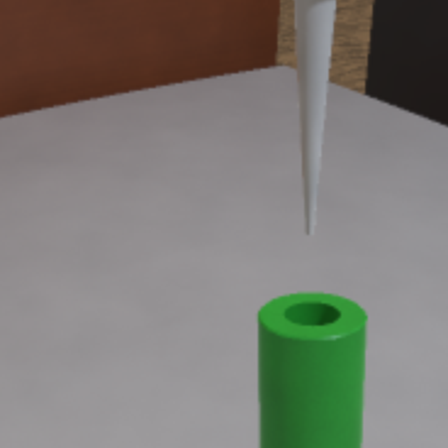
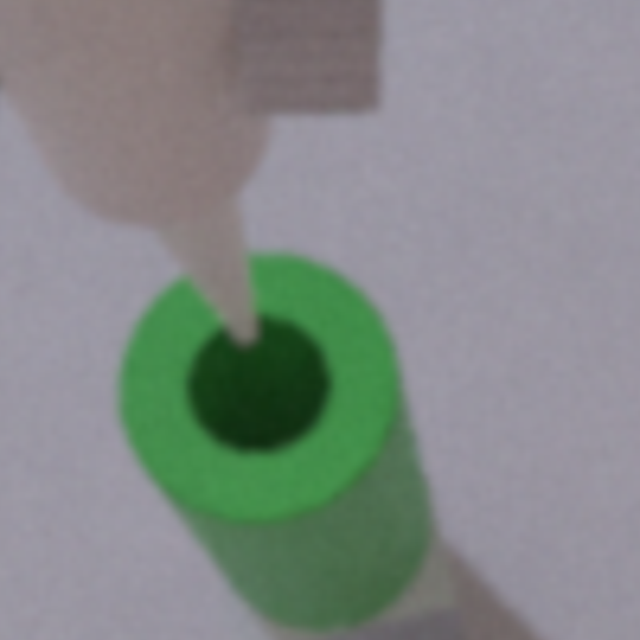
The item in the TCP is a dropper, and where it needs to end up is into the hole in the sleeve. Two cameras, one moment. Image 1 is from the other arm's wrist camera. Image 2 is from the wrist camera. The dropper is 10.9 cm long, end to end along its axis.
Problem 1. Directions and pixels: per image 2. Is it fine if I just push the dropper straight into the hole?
Yes. It's lined up and straight, so guide it straight in.
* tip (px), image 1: (309, 233)
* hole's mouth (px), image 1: (312, 313)
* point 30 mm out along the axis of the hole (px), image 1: (315, 165)
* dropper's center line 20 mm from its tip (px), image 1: (311, 130)
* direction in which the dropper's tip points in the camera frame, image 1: [-0.05, 0.91, 0.41]
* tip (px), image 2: (245, 331)
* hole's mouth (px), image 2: (259, 384)
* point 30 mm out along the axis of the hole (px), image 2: (211, 281)
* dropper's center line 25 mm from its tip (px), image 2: (203, 231)
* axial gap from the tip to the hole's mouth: 16.8 mm
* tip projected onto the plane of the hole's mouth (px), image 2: (269, 385)
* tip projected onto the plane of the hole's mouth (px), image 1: (308, 314)
